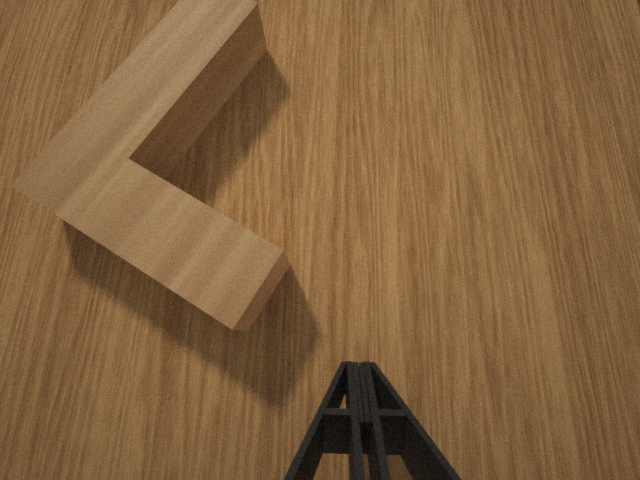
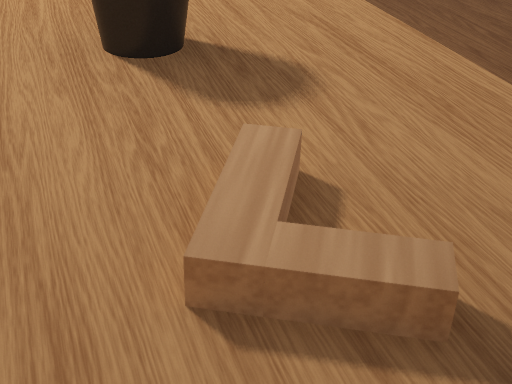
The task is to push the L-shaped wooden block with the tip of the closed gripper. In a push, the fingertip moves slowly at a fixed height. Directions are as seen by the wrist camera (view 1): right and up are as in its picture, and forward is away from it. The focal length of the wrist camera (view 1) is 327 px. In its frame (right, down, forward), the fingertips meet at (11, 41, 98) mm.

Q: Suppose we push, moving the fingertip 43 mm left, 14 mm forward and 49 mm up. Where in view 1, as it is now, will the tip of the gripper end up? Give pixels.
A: (227, 218)

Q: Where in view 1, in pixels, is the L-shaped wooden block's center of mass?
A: (169, 153)

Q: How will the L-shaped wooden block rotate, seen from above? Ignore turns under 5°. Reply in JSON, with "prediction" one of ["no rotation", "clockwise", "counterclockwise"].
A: {"prediction": "no rotation"}

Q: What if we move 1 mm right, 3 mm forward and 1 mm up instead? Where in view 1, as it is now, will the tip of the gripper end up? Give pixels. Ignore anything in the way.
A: (357, 370)
